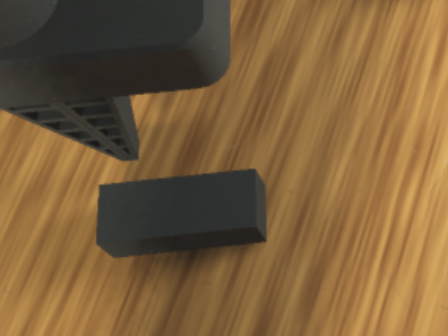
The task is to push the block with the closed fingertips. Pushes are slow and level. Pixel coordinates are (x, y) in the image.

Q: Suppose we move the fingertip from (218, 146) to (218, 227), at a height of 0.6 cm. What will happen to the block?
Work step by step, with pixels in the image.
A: In the image, it goes mostly down.
The center of mass is at (184, 213). Projected to the push's height, it's at (187, 217).
The push's line passes right of the center of mass.
Pushing down, right of the center of mass, turns it clockwise.
Answer: It slides, and turns clockwise by about 35° (seen from above).
